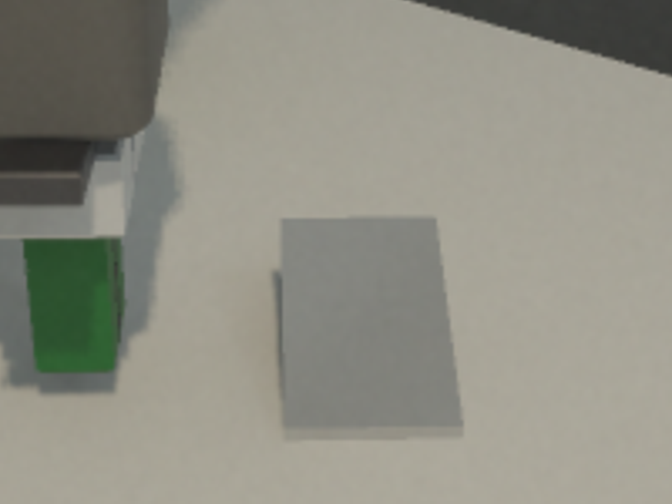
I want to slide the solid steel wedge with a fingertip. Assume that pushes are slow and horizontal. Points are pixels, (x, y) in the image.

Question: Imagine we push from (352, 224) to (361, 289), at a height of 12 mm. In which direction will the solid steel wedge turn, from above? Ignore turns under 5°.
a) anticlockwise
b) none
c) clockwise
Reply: b

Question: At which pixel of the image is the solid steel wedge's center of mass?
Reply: (362, 317)

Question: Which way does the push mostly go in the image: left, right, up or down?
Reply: down
